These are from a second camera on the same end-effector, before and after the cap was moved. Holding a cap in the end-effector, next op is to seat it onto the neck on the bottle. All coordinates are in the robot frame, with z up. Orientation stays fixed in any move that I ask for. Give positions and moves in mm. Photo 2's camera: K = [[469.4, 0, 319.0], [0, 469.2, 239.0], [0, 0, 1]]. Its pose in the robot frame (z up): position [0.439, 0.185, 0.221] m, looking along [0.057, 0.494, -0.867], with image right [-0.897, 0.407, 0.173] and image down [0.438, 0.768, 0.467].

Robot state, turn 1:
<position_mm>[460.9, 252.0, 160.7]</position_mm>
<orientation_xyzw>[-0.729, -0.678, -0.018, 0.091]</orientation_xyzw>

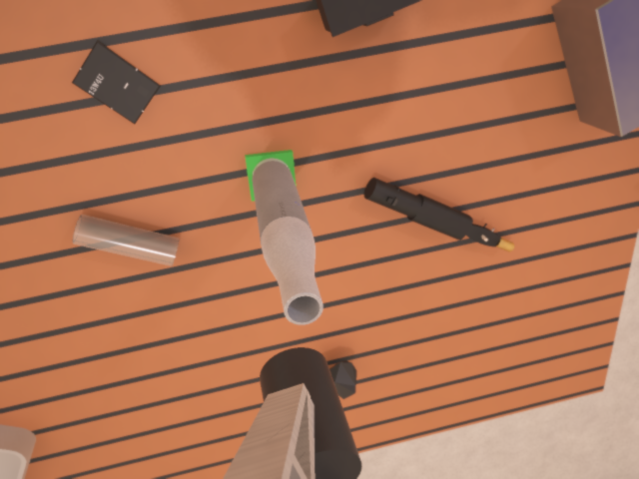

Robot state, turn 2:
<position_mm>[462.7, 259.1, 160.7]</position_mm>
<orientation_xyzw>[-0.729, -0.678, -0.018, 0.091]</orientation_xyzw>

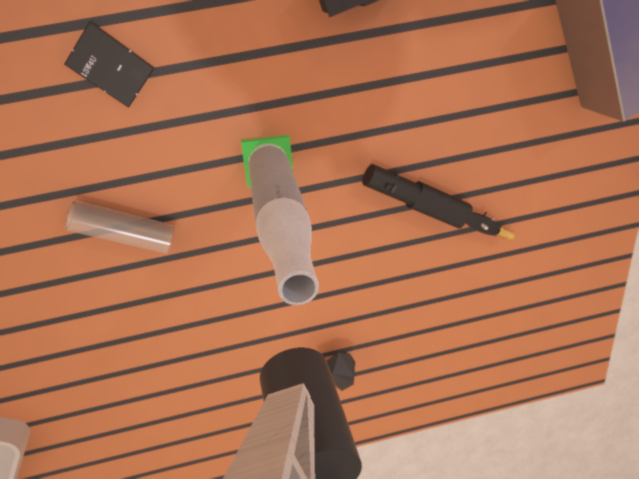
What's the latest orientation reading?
[-0.729, -0.678, -0.018, 0.091]

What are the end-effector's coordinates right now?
[462.7, 259.1, 160.7]

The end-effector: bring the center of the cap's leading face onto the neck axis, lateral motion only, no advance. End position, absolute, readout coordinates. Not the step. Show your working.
Now at [462.7, 259.1, 160.7]
Move by [-5.4, 0.7, 0.0]
x: 462.7 - 5.4 = 457.3
y: 259.1 + 0.7 = 259.8
z: 160.7 + 0.0 = 160.7
So: [457.3, 259.8, 160.7]
